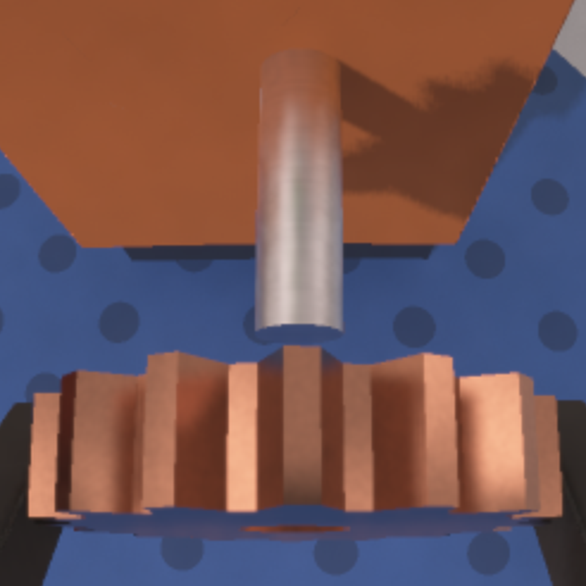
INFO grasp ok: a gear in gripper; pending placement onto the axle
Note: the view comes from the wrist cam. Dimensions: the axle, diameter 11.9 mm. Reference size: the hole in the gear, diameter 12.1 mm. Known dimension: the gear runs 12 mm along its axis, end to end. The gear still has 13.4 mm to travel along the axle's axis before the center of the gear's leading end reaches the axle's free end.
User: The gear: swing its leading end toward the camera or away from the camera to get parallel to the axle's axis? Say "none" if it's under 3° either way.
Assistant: toward
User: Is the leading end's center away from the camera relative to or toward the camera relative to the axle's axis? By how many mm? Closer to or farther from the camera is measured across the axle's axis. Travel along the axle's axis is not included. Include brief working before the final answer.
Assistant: Leading end at (294, 420), axle at (298, 334)
Gap along the axis ≈ 13.4 mm
Pushed straight on, it lands at (294, 302)
Its miss has a component of 31.5 px toward the camera
Scale that way ≈ 1.98 px/mm
Offset = 31.5 / 1.98 = 15.9 mm
Answer: toward, 15.9 mm
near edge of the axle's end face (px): (299, 323)
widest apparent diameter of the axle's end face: 89 px
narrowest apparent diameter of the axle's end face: 20 px
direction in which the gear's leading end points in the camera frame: [-0.01, -0.97, 0.24]
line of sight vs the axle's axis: 77°
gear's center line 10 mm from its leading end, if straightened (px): (294, 510)
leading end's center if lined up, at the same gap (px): (298, 434)
